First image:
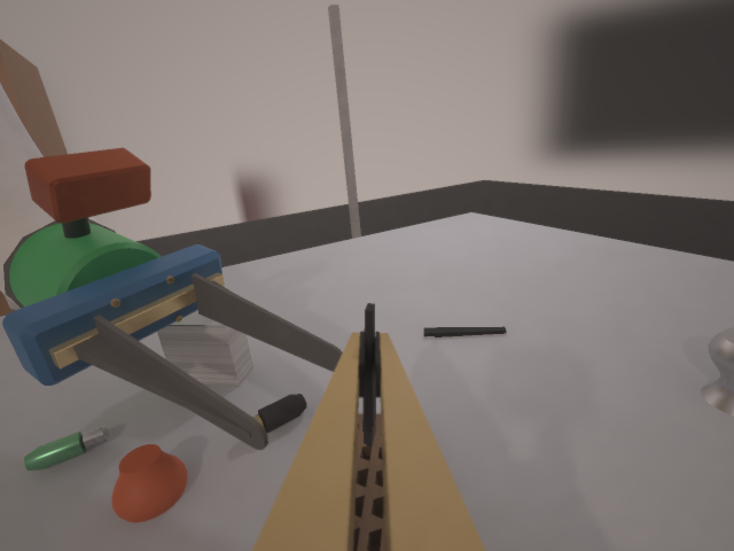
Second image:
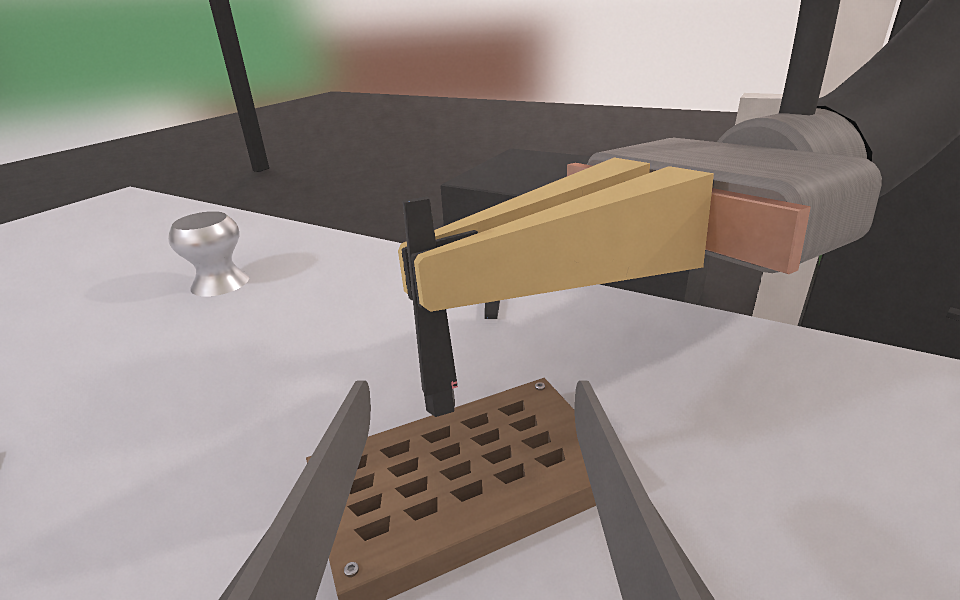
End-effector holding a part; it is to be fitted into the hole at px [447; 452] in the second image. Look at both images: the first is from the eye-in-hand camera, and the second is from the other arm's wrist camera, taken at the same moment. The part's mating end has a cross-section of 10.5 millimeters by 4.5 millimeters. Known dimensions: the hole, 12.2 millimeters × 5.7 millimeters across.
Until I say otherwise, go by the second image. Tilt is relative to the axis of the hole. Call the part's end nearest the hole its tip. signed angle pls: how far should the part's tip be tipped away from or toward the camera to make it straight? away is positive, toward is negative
+5°
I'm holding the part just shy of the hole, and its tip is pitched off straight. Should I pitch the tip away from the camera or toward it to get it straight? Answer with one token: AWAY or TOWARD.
AWAY
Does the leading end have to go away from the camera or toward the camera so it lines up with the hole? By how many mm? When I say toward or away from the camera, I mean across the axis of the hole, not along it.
away, 4.5 mm
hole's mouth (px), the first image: (381, 477)
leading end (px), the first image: (369, 439)
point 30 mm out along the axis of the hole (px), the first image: (376, 432)
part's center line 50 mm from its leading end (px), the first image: (369, 353)
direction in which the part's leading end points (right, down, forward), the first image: [-0.01, 0.93, 0.38]
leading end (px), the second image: (442, 411)
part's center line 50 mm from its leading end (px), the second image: (425, 276)
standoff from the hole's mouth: 24.2 mm
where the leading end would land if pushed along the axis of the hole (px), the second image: (447, 461)
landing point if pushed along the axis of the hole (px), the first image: (373, 475)
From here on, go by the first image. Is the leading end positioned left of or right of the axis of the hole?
left
